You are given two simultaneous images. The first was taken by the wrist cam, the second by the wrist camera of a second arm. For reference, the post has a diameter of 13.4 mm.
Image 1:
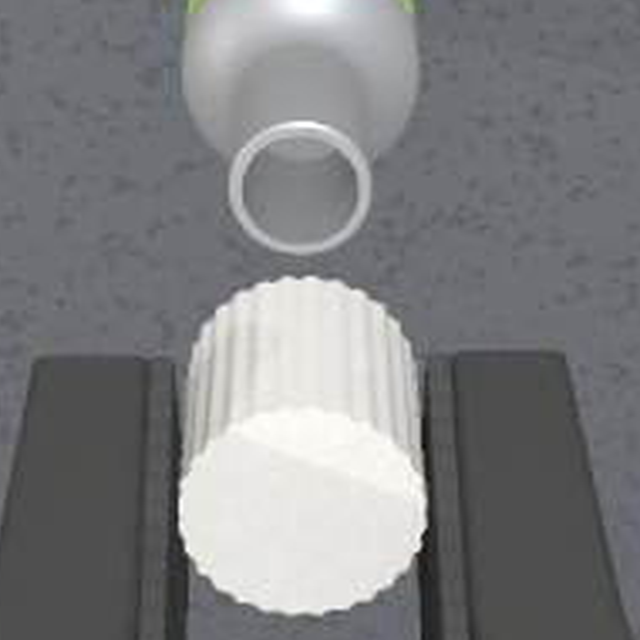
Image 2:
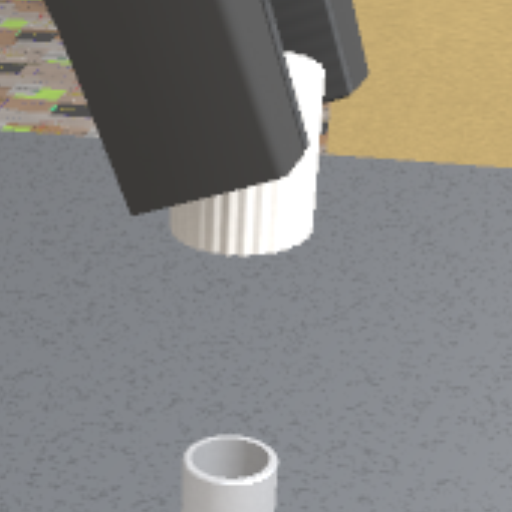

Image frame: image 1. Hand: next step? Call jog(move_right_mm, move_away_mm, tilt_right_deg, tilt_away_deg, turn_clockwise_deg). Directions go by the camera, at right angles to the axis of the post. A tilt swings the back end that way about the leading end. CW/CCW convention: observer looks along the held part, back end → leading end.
jog(-0.2, 0.0, 0, 0, 0)
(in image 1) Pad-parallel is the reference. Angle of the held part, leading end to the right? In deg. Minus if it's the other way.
0
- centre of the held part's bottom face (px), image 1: (302, 378)
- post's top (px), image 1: (300, 191)
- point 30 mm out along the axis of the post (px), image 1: (300, 353)
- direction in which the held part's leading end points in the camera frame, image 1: [-0.02, -0.61, 0.80]
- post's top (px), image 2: (230, 458)
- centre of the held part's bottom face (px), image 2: (240, 226)
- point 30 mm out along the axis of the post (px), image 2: (239, 255)
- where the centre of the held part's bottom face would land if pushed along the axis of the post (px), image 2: (230, 458)
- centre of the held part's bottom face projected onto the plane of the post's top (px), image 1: (302, 191)
